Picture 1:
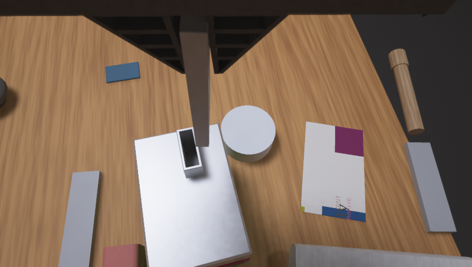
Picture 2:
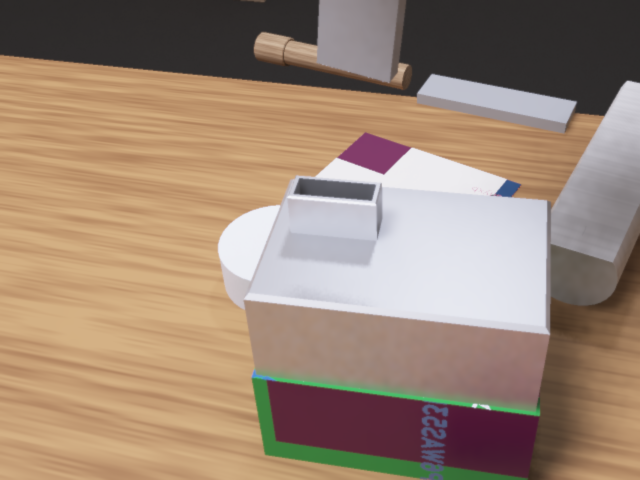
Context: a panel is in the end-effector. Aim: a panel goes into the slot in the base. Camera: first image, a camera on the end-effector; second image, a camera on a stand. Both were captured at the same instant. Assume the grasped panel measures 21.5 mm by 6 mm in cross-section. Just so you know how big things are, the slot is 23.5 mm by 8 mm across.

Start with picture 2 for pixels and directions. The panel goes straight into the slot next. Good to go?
Not yet. Tilt the panel's rear end 6 deg left, pivoting on its tip. Roll it 13 deg counterclockwise, as seen from its rear end. Shift the panel 7.7 mm left and 7.9 mm toward the camera. Then push it straight in.
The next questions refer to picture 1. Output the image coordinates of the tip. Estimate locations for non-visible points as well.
(203, 125)
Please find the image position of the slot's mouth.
(188, 147)
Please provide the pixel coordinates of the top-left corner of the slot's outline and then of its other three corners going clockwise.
(178, 131), (192, 128), (199, 164), (185, 167)
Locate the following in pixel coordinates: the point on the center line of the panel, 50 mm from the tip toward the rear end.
(199, 65)
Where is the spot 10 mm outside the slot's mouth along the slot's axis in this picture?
(187, 140)
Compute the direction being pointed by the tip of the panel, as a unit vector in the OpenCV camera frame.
[-0.09, 0.35, 0.93]
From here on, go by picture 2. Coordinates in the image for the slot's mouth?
(334, 189)
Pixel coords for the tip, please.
(356, 68)
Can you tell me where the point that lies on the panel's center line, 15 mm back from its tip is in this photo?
(361, 17)
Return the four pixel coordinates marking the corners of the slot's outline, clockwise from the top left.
(299, 177), (376, 184), (372, 201), (293, 194)
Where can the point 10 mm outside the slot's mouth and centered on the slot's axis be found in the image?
(333, 161)
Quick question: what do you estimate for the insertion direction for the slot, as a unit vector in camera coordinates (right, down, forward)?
[0.06, 0.75, 0.66]
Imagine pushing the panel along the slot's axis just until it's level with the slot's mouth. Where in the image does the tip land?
(360, 172)
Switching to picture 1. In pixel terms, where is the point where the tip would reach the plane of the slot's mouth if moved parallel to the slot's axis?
(206, 153)
